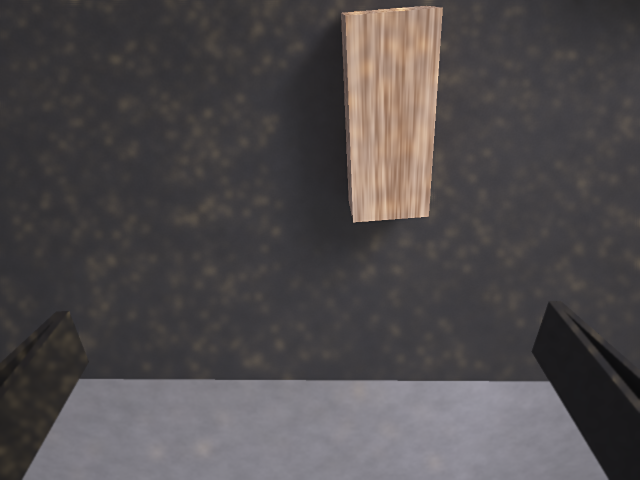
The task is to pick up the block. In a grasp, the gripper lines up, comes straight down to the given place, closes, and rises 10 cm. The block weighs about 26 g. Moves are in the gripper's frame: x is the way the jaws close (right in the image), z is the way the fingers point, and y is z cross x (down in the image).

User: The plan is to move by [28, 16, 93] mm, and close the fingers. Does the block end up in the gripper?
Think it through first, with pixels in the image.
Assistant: Open fingertips: [258, 209] and [490, 206]
Their height above the table: 6 mm
Way in: clear.
The fingers overlap it by 14 mm from their tips.
Width at the pads: 29 mm
Once gripped, the pads press on it head-on.
Weight: about 26 g
Center of mass: [387, 120], 35 mm horizontally from the middle of where it's gripped
The pads can hold that.
Answer: Yes.

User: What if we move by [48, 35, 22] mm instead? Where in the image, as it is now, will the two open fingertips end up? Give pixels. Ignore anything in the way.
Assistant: [308, 366] and [631, 359]

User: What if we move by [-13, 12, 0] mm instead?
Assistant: [36, 376] and [471, 366]
